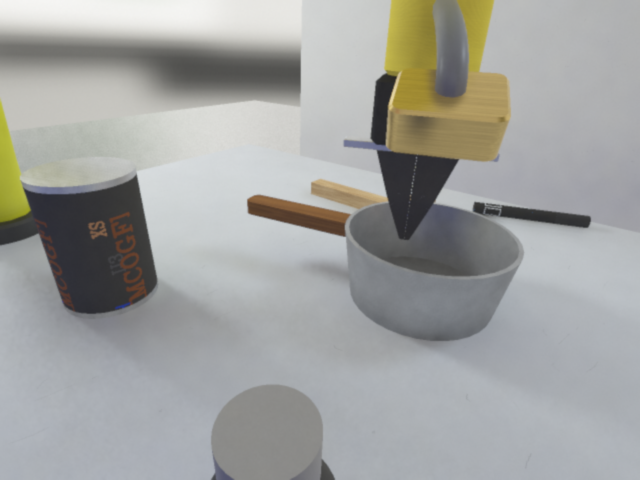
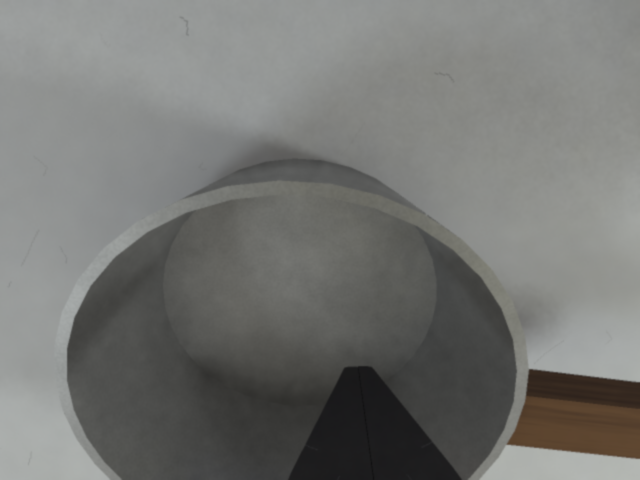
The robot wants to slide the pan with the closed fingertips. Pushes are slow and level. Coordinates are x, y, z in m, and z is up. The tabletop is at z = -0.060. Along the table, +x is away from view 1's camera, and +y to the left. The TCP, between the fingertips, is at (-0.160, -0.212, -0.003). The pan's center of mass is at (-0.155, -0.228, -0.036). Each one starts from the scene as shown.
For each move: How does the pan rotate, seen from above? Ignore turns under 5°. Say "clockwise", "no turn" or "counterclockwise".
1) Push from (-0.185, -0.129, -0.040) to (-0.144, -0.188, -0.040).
clockwise
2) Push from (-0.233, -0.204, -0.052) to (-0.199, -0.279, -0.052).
counterclockwise
